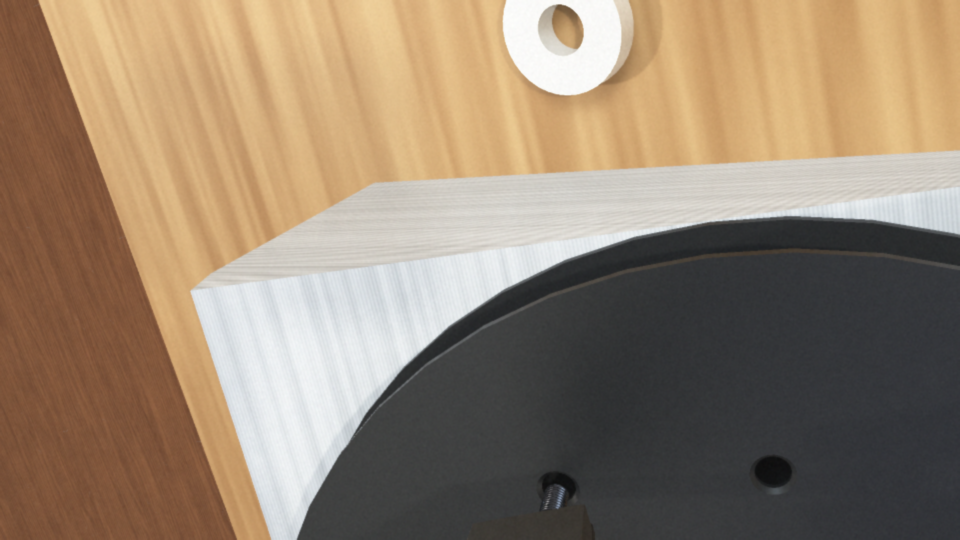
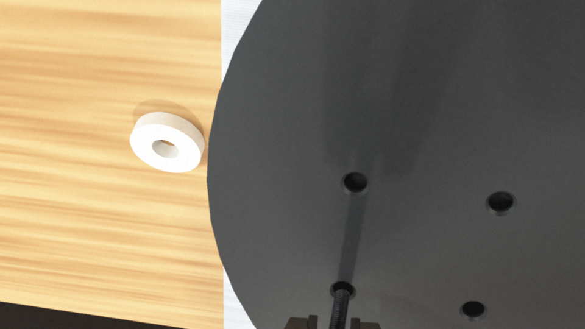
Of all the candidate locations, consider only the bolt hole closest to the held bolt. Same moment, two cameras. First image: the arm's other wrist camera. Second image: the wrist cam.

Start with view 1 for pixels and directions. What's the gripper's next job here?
It's lined up and straight, so slide it straight in.

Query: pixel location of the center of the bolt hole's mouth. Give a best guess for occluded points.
(558, 490)

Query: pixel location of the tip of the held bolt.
(556, 494)

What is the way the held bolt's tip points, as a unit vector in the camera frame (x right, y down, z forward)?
[0.22, -0.37, 0.90]

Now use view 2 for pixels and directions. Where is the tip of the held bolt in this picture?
(342, 294)

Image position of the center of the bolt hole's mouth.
(342, 291)

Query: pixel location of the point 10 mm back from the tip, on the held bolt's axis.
(337, 322)

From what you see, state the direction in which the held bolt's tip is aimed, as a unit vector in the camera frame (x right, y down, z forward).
[0.17, -0.51, 0.84]

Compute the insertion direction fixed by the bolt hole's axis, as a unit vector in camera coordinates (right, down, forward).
[0.17, -0.51, 0.84]

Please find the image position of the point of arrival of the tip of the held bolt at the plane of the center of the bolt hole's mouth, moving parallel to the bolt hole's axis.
(342, 291)

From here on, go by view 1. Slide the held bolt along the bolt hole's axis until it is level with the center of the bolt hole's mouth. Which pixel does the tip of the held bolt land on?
(558, 490)
